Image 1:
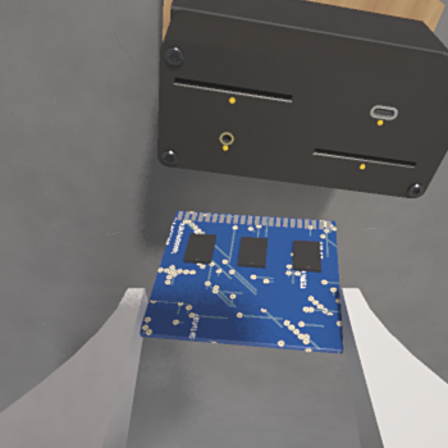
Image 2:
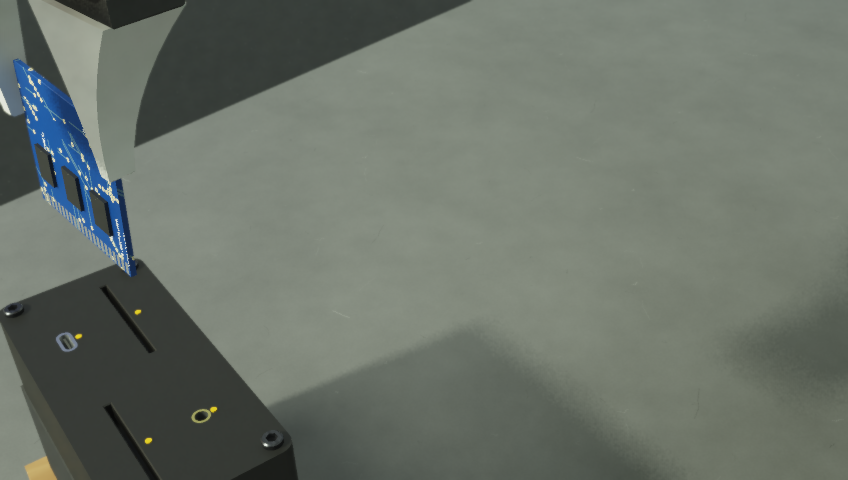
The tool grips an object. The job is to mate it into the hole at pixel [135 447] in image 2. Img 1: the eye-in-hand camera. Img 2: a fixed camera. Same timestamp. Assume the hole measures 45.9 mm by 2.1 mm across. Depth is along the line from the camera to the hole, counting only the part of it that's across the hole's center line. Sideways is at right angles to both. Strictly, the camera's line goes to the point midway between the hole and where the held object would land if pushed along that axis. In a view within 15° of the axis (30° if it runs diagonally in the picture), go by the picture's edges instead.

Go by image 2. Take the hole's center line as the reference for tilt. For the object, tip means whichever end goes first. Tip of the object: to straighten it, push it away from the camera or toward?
Toward
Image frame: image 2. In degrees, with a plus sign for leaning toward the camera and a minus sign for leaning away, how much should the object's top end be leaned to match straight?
-5°
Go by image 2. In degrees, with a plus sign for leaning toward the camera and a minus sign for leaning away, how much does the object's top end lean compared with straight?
+5°
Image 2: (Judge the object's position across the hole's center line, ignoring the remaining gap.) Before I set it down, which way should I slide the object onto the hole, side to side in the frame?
Left
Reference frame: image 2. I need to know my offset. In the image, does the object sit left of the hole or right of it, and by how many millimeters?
Right of it, 4 mm
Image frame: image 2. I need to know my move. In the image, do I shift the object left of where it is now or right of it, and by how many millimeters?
Left of it, 4 mm
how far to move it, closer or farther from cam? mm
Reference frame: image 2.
closer, 9 mm
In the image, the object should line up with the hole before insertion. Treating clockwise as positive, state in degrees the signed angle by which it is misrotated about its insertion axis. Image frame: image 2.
-9°
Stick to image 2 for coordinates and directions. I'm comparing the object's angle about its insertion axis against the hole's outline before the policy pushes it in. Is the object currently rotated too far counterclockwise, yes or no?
Yes.
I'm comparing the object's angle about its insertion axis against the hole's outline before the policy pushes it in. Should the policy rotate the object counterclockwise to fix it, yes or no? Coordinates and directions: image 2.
No.
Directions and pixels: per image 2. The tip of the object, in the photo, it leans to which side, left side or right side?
left
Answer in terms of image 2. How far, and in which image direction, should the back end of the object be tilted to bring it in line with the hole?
4° to the left
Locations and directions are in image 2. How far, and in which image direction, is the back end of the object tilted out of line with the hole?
4° to the right
